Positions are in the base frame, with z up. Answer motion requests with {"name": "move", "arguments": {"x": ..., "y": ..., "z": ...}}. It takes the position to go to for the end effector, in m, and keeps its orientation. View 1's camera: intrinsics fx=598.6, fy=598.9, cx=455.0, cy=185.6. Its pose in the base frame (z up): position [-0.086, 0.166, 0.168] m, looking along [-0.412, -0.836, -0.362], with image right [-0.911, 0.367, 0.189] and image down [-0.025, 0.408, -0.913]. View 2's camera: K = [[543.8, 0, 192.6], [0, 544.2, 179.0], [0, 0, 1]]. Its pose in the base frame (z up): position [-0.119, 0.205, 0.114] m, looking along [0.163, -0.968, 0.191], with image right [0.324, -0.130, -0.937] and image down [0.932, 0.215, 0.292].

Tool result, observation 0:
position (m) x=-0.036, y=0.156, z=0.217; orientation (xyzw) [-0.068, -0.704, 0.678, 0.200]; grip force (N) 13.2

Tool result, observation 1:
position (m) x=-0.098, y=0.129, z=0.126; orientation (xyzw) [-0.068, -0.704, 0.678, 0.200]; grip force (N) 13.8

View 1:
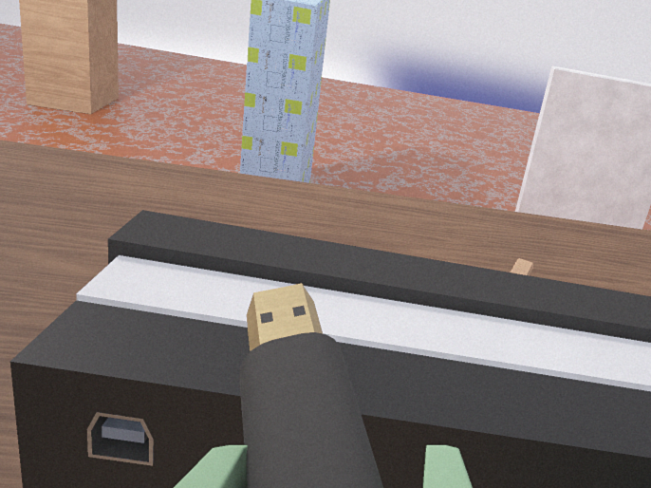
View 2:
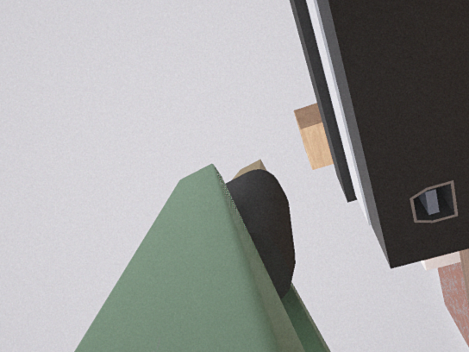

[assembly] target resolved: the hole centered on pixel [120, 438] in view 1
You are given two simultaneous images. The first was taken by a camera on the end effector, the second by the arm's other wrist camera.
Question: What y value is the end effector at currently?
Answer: 0.129 m

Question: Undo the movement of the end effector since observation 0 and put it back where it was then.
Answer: {"name": "move", "arguments": {"x": -0.036, "y": 0.156, "z": 0.217}}

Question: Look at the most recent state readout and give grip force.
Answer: 13.8 N

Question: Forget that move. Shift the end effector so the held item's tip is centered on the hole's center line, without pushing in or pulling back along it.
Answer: {"name": "move", "arguments": {"x": -0.076, "y": 0.120, "z": 0.092}}
